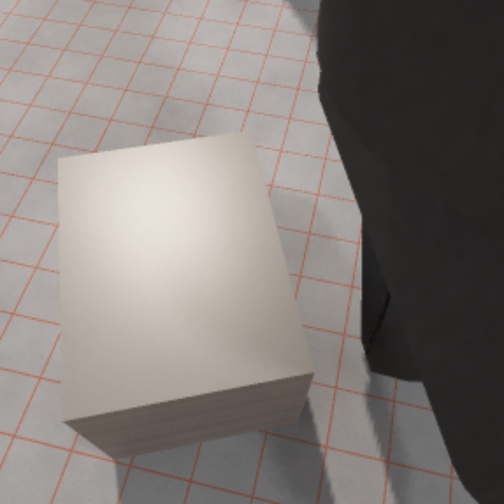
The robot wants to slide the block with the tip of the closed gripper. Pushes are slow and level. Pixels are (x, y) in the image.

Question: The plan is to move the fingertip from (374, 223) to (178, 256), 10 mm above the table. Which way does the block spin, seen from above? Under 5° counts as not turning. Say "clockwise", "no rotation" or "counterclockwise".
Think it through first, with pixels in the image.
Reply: In the image, it goes mostly left.
The center of mass is at (182, 295). Projected to the push's height, it's at (187, 316).
The push's line passes above the center of mass.
Pushing left, above the center of mass, turns it counterclockwise.
Answer: counterclockwise
